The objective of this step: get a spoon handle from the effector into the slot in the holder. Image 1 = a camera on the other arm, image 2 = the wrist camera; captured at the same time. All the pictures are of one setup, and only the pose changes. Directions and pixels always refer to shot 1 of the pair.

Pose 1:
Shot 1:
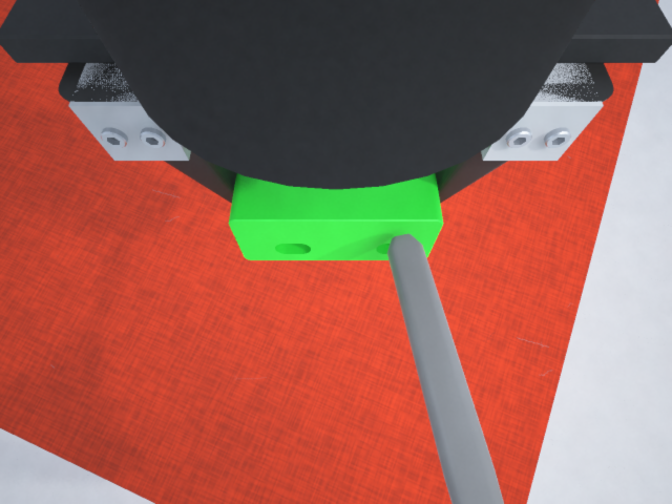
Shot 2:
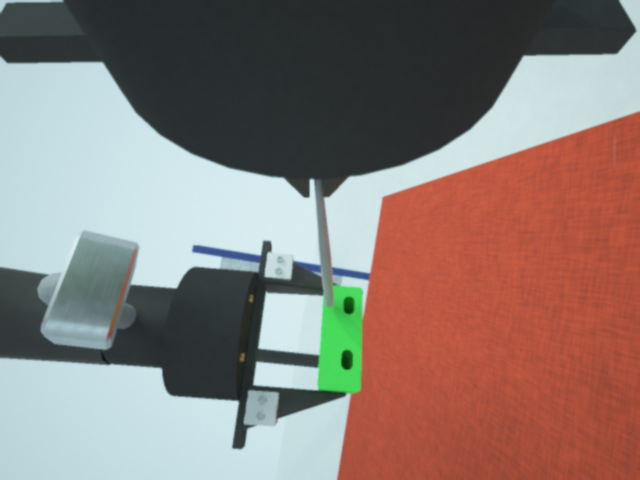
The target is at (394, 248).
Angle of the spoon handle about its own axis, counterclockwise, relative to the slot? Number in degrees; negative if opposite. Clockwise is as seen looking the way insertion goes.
9
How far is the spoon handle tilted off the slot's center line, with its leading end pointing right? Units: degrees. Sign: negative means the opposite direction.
-9
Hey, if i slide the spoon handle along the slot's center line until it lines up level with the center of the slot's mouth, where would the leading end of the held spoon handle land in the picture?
(400, 228)
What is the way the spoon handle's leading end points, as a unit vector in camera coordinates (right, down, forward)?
[-0.14, -0.84, 0.53]

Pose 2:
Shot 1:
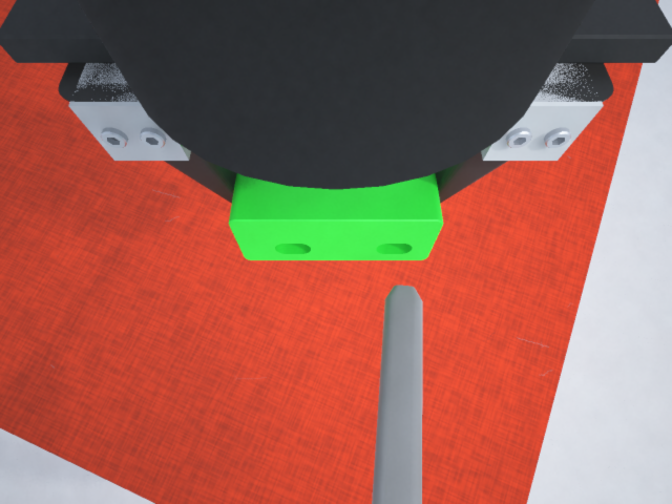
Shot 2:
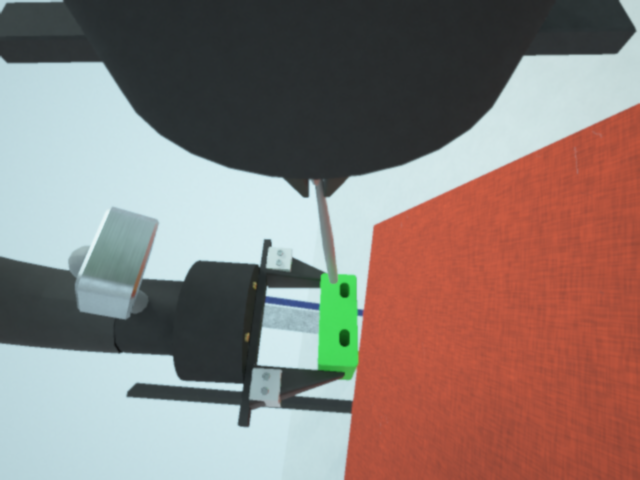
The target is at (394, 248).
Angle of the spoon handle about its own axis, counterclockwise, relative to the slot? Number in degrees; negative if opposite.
3
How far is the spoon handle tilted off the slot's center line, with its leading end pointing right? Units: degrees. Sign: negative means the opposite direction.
6
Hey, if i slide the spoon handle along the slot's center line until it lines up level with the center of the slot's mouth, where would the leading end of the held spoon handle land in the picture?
(399, 235)
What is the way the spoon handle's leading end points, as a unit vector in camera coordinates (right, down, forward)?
[0.13, -0.83, 0.54]

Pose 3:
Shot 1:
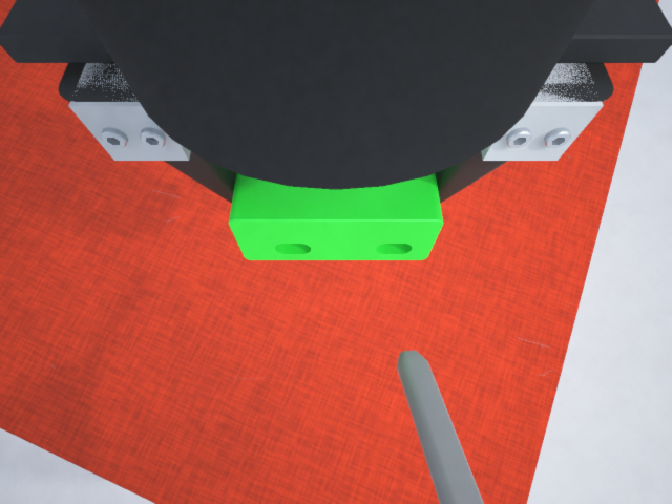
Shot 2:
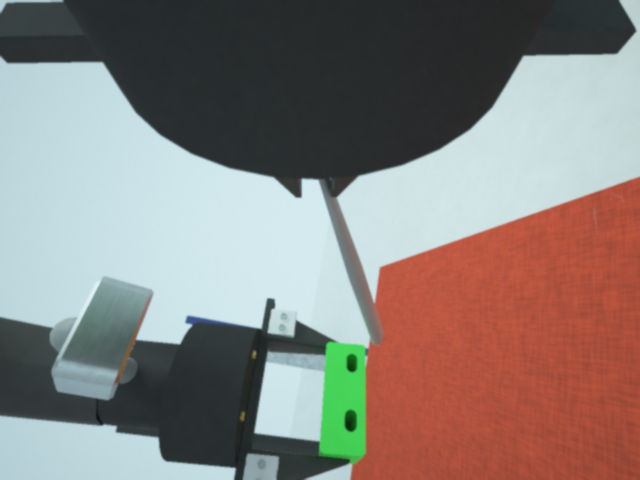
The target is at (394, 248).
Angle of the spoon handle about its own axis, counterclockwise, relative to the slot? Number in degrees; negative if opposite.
-13
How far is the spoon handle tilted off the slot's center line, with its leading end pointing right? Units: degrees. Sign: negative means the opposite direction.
-13
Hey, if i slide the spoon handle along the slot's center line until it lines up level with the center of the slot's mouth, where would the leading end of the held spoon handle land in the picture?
(400, 265)
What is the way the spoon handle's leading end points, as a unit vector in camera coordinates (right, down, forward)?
[-0.17, -0.67, 0.72]

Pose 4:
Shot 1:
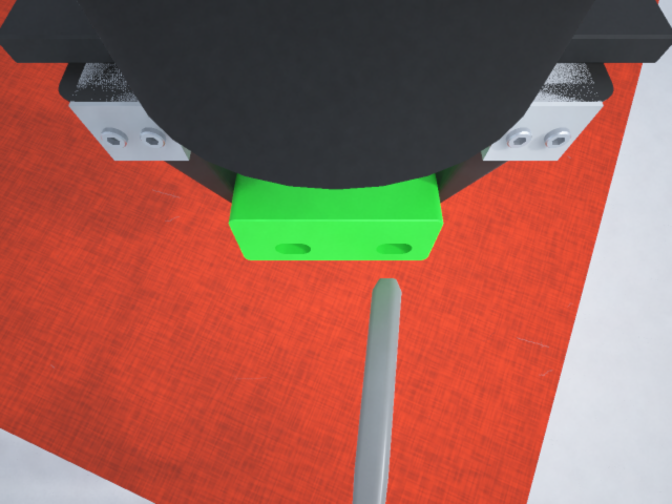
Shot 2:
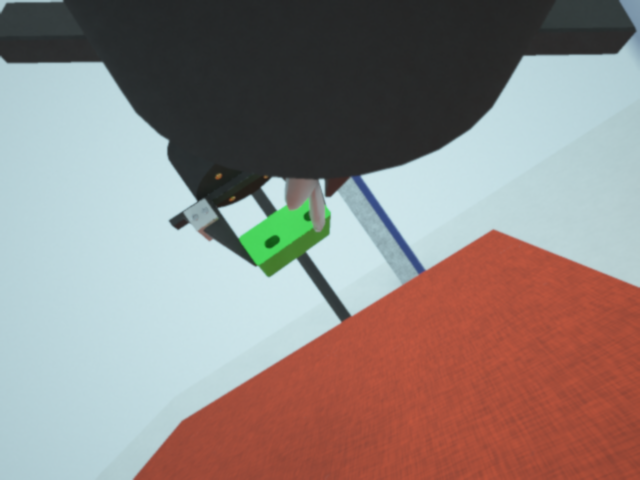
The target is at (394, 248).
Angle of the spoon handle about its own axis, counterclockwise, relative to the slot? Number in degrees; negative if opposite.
29
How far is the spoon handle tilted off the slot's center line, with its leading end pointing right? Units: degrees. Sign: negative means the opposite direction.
9
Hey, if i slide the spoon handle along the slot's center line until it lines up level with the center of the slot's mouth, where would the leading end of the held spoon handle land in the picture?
(386, 264)
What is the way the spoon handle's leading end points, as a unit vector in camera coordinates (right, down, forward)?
[0.13, -0.94, 0.33]

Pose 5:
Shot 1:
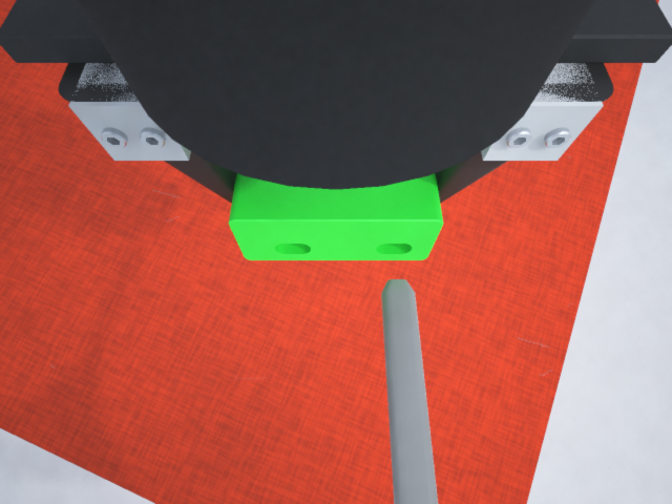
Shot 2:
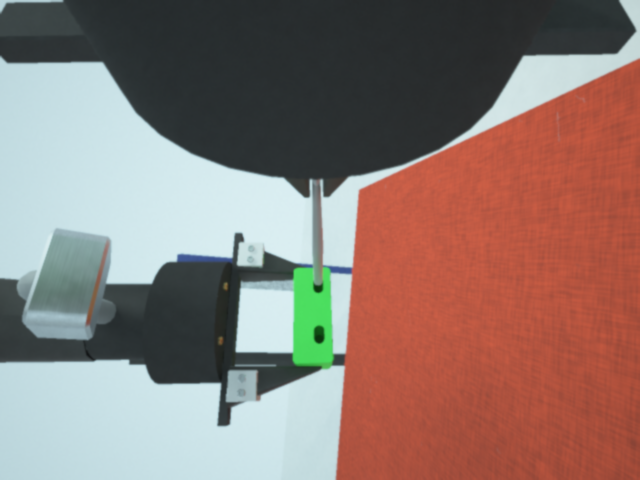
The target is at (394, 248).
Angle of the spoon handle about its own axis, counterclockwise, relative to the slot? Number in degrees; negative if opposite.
0
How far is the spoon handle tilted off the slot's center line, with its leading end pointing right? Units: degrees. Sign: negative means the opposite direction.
0
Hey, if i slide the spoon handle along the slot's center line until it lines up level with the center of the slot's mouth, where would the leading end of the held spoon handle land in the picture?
(394, 248)
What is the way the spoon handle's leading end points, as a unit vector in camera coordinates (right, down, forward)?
[0.00, -0.88, 0.48]

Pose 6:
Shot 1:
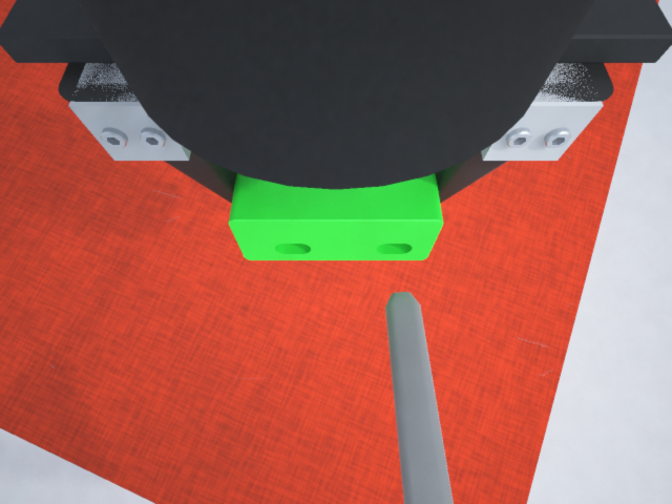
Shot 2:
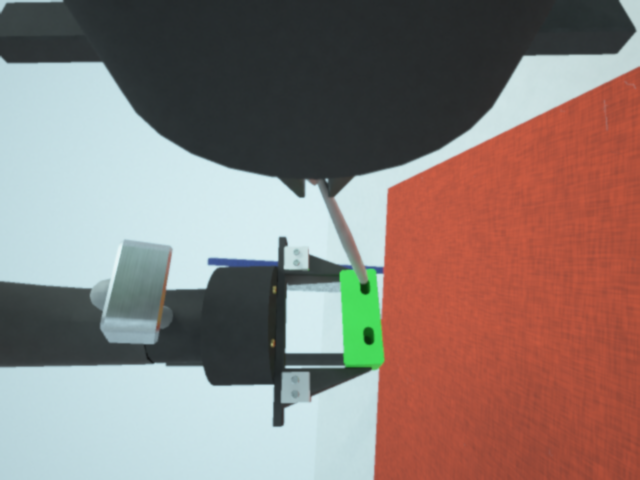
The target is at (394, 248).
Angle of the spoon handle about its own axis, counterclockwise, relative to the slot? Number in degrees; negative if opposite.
5
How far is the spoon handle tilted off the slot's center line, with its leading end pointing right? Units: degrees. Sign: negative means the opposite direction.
-2
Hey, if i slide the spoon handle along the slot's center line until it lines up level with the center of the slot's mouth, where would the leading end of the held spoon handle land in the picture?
(396, 246)
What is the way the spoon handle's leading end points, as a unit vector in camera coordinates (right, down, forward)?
[0.00, -0.78, 0.62]
